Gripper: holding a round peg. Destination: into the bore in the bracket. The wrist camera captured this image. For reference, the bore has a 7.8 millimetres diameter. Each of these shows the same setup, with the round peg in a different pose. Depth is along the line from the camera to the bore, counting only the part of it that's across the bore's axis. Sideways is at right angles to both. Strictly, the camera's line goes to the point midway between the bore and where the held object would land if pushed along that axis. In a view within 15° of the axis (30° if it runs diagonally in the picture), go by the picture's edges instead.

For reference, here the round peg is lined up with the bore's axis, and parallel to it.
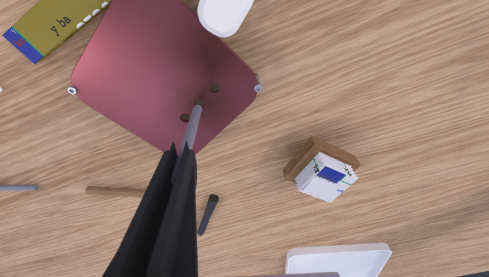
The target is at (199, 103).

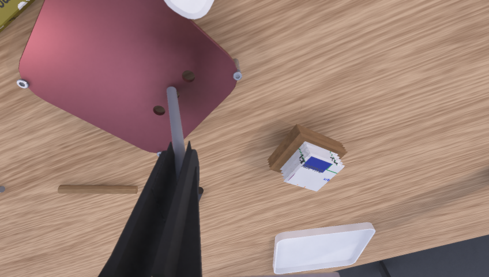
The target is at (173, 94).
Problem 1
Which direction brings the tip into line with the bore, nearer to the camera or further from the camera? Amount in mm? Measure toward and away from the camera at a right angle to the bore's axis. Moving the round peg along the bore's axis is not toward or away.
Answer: 3 mm further
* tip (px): (171, 90)

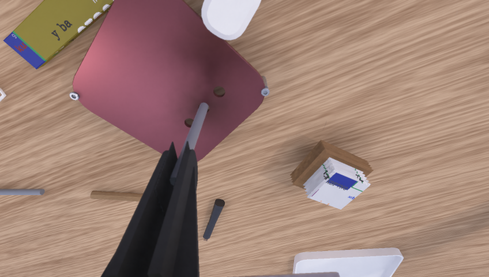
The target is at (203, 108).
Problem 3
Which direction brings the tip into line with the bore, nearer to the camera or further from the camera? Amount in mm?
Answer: 2 mm further
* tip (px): (204, 106)

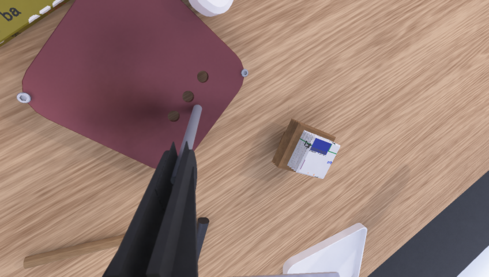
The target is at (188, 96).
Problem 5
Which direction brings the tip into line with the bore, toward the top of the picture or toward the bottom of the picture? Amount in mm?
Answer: 8 mm up
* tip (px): (197, 108)

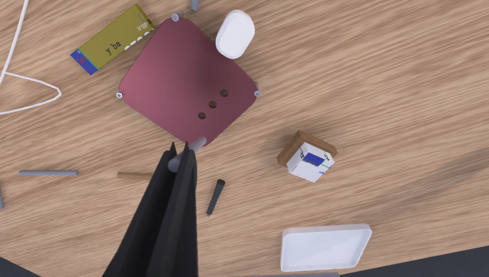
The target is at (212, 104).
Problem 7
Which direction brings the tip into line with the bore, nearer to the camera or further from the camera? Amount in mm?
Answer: 1 mm further
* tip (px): (202, 140)

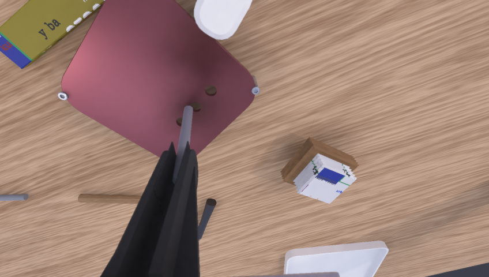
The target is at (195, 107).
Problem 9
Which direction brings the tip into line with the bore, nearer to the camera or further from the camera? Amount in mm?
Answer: 2 mm nearer
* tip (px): (188, 109)

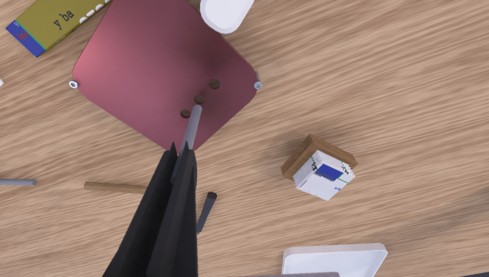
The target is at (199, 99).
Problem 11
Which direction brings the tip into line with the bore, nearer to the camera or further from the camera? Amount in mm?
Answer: 1 mm nearer
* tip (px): (197, 108)

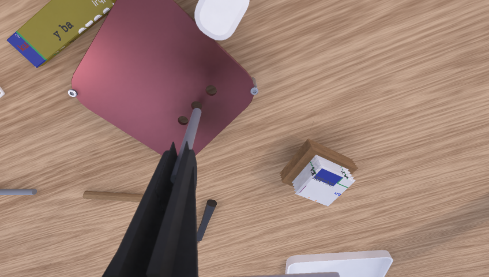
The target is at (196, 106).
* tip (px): (197, 111)
